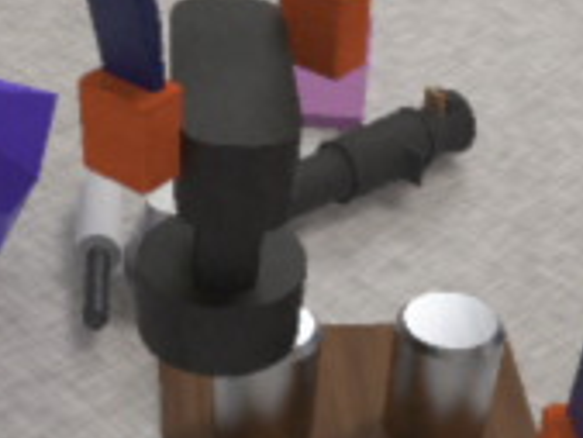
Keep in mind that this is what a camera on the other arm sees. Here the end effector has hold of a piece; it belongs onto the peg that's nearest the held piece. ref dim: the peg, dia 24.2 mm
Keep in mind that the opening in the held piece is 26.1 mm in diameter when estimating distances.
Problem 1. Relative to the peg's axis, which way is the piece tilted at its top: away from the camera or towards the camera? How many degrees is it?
towards, 0.4°

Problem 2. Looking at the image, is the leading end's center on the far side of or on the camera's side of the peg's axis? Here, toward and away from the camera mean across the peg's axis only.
camera's side

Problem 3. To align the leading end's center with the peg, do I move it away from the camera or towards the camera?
away

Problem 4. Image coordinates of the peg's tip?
(267, 322)

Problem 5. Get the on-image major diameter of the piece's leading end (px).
163 px

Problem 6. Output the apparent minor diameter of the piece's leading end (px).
100 px

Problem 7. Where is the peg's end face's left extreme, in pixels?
(221, 321)

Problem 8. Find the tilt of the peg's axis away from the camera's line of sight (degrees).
53.2°

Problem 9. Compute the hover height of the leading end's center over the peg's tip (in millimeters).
2.9 mm

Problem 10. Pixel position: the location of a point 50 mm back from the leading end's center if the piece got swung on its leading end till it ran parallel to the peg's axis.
(222, 107)

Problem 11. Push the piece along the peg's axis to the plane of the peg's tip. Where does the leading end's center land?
(218, 337)

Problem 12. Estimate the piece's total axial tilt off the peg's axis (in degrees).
1.7°
